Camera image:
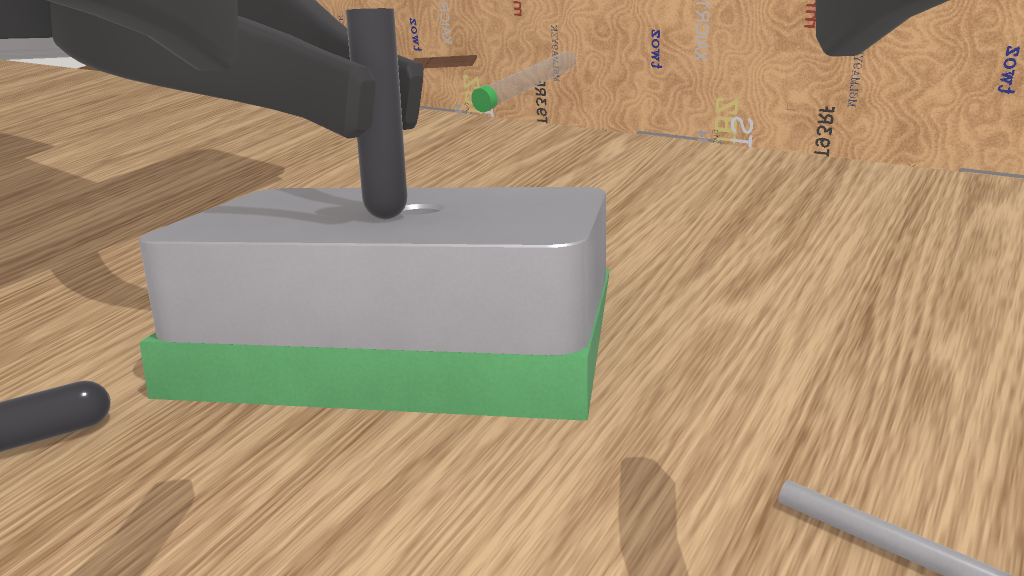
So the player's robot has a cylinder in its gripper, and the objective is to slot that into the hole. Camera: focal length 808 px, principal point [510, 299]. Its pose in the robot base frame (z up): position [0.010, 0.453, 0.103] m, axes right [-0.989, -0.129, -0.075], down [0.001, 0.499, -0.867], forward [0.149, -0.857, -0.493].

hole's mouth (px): [418, 209]
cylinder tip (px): [386, 218]
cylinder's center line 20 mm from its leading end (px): [380, 138]
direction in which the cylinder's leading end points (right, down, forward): [0.03, 0.95, 0.30]
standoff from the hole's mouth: 0.1 mm
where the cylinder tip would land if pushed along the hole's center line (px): [386, 218]
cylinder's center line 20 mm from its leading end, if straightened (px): [379, 138]
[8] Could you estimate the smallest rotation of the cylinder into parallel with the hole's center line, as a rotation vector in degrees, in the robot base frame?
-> [-1, 0, 0]
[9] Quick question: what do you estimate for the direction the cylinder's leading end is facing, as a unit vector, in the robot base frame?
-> [0.01, 0.21, -0.98]
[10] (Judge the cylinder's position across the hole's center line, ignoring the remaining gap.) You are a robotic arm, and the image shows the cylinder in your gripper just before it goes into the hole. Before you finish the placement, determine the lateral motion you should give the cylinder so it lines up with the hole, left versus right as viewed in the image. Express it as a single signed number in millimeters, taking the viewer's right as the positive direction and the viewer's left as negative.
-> +8.3 mm
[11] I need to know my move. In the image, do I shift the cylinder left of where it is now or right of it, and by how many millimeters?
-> Right of it, 8.3 mm
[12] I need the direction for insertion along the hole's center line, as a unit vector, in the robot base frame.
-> [0.01, 0.20, -0.98]
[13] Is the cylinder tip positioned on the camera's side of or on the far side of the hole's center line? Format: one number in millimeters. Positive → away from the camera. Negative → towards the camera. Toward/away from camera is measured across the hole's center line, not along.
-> -9.8
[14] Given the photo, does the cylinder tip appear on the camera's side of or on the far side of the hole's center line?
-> camera's side
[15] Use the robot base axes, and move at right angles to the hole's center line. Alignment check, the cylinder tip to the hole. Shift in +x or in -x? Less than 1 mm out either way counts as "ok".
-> -x
